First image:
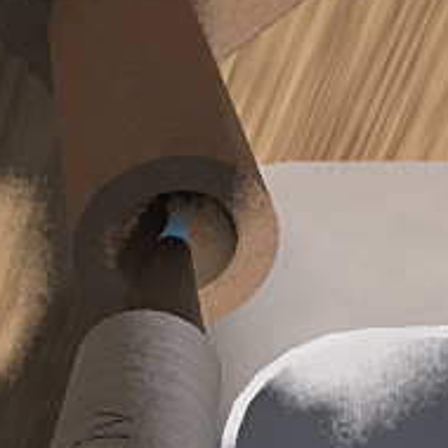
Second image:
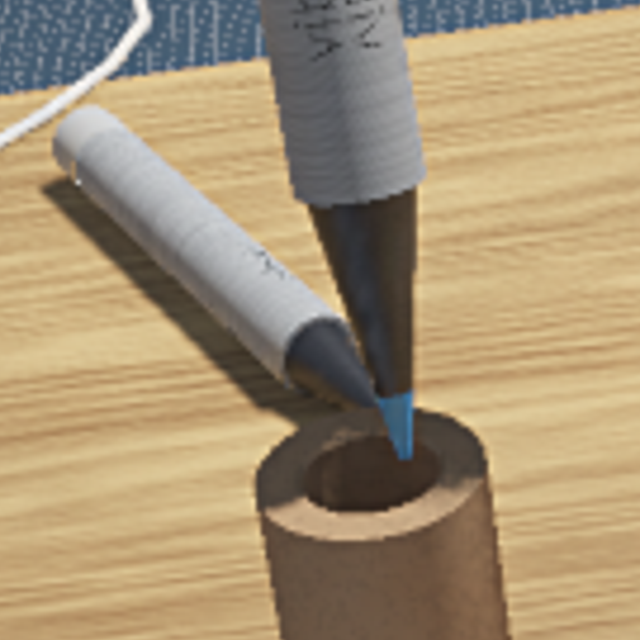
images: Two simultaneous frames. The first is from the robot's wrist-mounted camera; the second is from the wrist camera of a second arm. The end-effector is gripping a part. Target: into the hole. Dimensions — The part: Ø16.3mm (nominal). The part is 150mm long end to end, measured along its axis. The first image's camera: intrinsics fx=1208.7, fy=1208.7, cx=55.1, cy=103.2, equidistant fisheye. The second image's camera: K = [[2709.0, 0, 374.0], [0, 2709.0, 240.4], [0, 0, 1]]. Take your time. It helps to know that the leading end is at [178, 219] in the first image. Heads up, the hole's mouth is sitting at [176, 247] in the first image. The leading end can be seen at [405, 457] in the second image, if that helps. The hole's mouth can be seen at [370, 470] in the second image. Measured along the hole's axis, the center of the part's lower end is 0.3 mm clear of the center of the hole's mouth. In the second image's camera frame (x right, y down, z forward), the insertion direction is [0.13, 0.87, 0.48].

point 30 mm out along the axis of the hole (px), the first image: [210, 386]
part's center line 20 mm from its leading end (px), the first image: [162, 298]
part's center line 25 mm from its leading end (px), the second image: [372, 263]
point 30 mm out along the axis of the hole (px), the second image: [336, 258]
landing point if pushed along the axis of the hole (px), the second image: [406, 459]
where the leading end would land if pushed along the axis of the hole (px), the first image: [177, 217]
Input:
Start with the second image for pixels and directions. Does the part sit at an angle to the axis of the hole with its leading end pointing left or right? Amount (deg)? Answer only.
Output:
1° right
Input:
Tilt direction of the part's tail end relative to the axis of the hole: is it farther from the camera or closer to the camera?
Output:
farther
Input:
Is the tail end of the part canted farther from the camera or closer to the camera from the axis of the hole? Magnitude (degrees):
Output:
13° farther
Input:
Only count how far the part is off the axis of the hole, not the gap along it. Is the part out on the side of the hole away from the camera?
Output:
Yes
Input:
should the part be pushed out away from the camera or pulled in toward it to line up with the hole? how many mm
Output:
pulled in toward the camera, 1.3 mm
